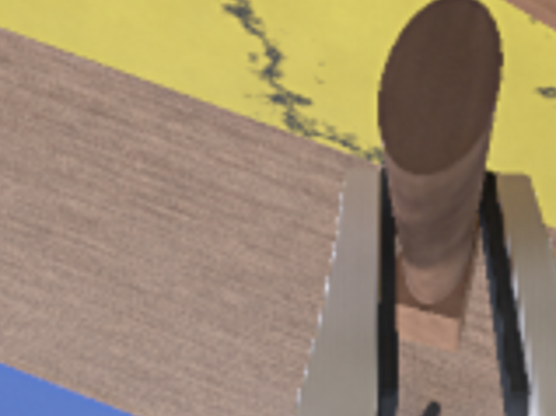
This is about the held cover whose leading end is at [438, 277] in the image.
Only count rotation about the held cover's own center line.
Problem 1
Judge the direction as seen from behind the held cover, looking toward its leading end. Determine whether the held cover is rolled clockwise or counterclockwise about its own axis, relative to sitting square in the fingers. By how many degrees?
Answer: Clockwise, 15°
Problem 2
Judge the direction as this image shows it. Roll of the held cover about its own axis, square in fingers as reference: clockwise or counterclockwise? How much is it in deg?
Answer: Clockwise, 15°
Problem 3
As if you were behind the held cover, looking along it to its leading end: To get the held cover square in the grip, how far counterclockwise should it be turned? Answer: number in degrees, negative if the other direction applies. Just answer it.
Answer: 15
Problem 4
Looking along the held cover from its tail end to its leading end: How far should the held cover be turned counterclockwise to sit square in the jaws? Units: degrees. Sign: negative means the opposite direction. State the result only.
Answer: 15
